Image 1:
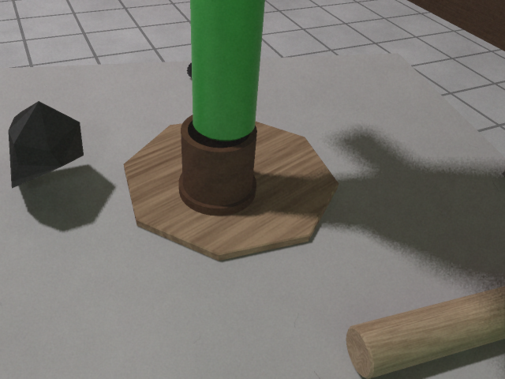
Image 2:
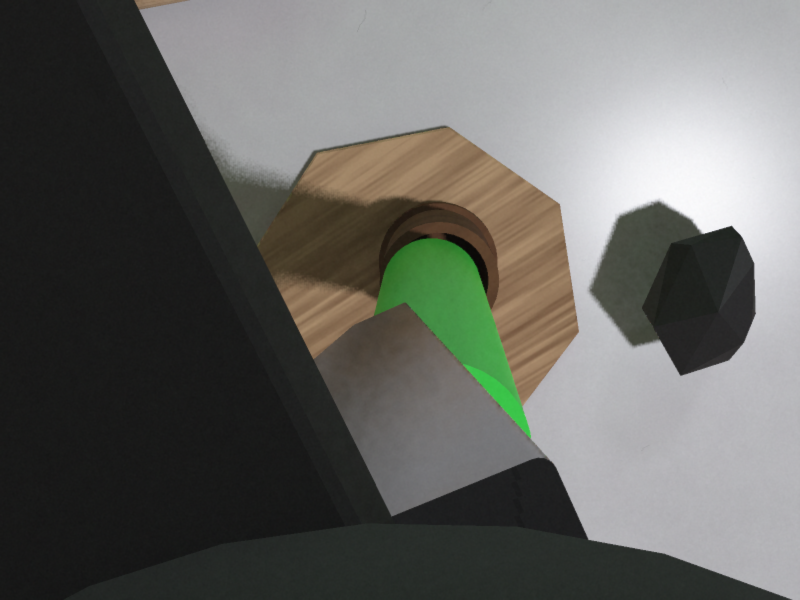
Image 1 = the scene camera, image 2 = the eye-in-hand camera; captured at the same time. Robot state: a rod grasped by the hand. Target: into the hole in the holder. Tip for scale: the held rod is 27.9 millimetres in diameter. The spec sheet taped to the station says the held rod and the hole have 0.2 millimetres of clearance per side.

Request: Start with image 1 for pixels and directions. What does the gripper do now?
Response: Shift the rod 2.2 mm left and 1.2 mm to the near side. Then slide it straight in.
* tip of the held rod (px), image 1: (224, 125)
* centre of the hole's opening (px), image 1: (219, 129)
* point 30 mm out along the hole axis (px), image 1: (220, 67)
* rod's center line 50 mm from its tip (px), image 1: (227, 14)
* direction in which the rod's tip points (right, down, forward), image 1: [-0.06, 0.75, 0.66]
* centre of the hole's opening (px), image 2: (439, 281)
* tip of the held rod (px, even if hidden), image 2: (431, 285)
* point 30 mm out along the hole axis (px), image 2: (440, 304)
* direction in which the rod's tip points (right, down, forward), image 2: [0.03, -0.22, 0.97]
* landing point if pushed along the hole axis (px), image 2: (431, 284)
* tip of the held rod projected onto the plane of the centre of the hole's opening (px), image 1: (223, 128)
